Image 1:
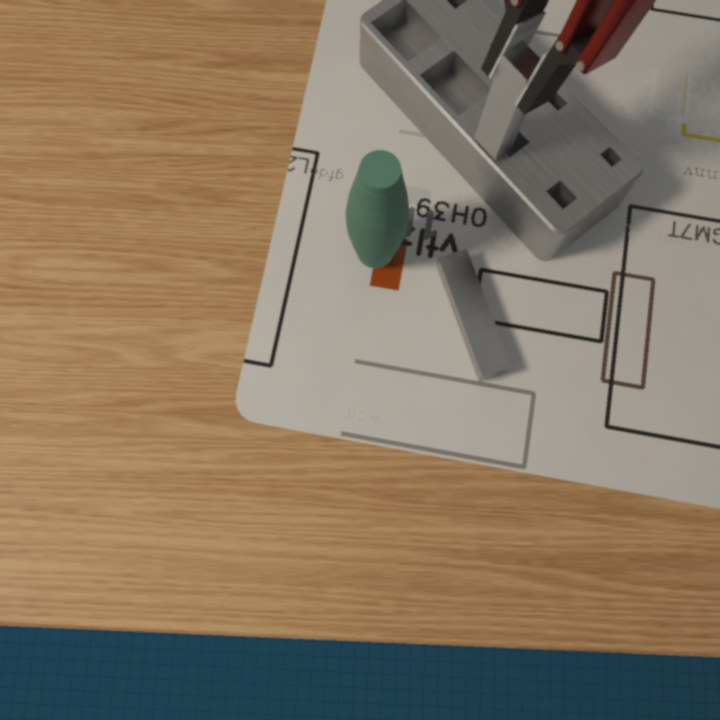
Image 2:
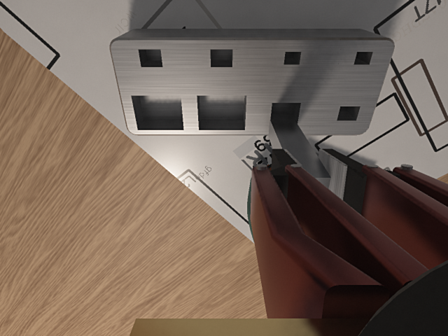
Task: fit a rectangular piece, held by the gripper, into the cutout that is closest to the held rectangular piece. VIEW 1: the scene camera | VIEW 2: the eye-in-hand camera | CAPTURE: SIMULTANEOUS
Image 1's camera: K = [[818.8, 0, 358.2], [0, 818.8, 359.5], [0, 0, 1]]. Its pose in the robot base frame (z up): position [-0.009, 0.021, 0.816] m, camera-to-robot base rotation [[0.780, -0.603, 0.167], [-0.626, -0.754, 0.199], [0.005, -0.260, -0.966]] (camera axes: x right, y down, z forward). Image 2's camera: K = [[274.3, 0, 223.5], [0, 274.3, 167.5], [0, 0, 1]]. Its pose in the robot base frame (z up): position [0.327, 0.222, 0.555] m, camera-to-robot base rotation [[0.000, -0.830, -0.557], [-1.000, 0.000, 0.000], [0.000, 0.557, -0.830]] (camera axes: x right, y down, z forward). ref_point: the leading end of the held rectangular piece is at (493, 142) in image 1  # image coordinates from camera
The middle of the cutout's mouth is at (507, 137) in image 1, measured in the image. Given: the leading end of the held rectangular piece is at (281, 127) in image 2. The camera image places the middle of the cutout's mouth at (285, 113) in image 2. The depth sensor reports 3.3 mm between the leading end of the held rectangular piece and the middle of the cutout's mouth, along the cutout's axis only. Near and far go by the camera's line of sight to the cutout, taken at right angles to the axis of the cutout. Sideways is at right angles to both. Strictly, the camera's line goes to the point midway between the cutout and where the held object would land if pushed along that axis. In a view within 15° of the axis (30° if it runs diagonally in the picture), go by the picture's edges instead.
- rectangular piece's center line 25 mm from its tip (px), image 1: (501, 120)
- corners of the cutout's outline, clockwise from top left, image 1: (485, 132), (506, 117), (529, 142), (509, 157)
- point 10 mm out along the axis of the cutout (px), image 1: (510, 129)
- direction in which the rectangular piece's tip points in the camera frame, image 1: [-0.04, 0.27, 0.96]
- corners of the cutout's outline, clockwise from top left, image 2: (272, 103), (300, 103), (297, 123), (270, 123)
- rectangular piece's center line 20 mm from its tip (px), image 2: (286, 138)
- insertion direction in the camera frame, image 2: [0.00, -0.56, 0.83]
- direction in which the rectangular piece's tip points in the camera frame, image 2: [-0.02, -0.53, 0.85]
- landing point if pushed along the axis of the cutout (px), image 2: (280, 126)
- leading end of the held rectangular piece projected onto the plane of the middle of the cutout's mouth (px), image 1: (492, 144)
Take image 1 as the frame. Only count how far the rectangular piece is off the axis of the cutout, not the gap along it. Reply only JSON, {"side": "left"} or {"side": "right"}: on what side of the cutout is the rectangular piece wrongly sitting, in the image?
{"side": "left"}
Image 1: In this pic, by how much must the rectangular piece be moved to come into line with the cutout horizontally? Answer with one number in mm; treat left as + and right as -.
-8.0 mm
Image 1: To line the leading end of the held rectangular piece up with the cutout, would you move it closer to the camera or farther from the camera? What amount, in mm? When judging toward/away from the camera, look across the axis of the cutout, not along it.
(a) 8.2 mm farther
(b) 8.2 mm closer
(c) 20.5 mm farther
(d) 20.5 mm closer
a
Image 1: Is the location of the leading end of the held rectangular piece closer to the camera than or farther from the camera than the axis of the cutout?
closer
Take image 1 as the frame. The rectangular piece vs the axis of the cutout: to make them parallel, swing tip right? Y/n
yes
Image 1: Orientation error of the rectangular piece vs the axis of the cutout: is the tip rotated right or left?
left
